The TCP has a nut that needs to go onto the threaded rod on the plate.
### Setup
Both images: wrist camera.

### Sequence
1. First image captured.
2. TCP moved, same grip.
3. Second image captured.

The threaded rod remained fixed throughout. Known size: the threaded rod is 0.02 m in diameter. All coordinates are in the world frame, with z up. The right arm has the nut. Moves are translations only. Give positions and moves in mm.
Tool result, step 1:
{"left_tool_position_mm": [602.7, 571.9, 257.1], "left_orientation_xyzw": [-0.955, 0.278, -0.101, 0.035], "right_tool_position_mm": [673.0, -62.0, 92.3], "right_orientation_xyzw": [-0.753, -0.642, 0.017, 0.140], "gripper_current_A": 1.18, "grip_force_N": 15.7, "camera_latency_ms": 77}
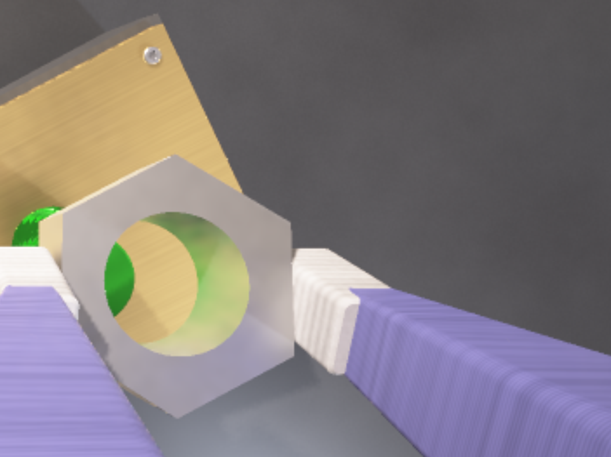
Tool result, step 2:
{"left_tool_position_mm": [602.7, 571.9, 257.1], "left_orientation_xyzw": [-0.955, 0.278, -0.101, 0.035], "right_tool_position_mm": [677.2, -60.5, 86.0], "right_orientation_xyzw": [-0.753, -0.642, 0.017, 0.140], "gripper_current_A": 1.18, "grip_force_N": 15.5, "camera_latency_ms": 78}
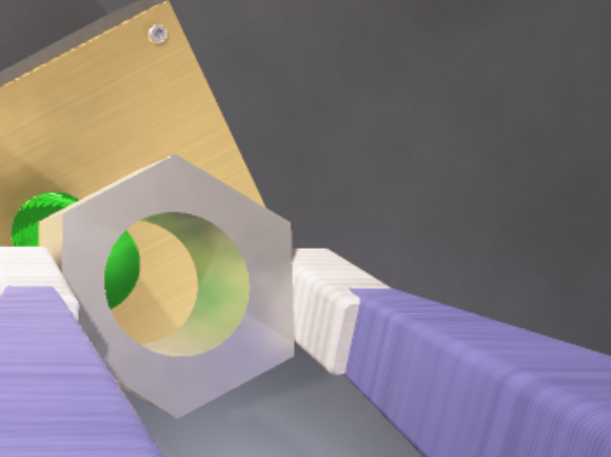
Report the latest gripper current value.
1.18 A
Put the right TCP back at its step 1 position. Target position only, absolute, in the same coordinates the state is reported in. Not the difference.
[673.0, -62.0, 92.3]
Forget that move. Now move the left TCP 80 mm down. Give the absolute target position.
[602.7, 571.9, 177.1]
